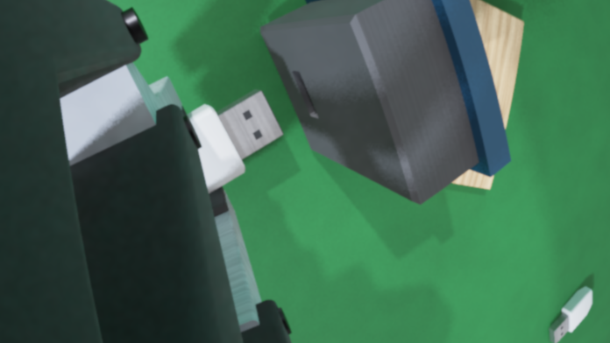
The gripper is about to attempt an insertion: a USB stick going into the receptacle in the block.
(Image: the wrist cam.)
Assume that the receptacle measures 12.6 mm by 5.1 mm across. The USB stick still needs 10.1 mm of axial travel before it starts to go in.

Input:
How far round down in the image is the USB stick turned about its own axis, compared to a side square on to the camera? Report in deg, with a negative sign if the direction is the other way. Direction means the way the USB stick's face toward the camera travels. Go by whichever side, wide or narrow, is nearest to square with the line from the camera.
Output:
16

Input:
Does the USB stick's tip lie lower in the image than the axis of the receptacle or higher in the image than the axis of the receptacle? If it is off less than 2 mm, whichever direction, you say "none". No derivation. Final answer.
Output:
none

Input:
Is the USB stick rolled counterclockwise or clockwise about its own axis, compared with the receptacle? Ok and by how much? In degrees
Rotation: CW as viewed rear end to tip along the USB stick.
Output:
0 degrees

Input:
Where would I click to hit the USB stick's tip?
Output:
[270, 111]

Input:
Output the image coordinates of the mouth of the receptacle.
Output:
[305, 94]

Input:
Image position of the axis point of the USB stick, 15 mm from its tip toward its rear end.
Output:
[215, 143]

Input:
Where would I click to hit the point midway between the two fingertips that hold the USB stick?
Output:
[180, 158]

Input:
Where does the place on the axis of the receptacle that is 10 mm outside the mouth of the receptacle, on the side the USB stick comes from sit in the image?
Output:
[270, 113]

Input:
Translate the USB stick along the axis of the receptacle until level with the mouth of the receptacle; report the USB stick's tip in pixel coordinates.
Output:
[305, 92]

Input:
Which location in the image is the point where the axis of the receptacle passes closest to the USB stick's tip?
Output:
[269, 113]
